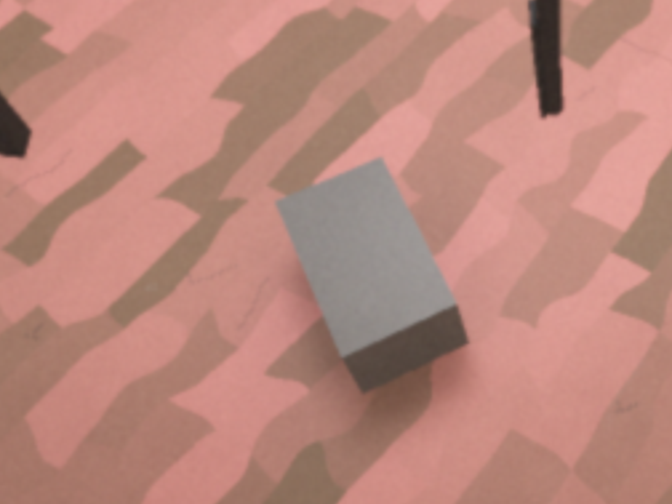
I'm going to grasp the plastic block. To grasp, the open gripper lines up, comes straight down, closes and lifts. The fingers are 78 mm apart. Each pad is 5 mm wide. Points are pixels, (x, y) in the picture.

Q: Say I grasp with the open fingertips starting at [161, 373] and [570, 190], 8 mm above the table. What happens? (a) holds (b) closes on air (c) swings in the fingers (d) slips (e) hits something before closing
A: a
